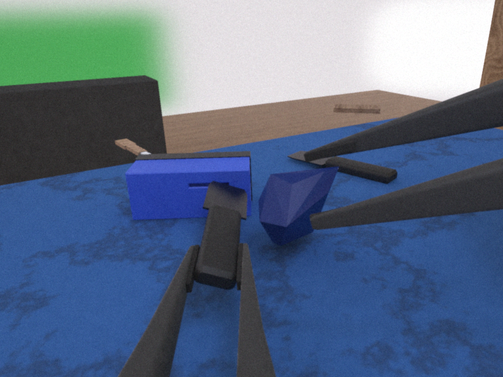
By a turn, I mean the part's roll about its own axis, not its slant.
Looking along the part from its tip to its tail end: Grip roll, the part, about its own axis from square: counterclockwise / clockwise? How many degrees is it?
Counterclockwise, 19°

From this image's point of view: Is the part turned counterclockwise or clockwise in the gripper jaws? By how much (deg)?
Clockwise, 19°

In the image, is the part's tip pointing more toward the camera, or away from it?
Away
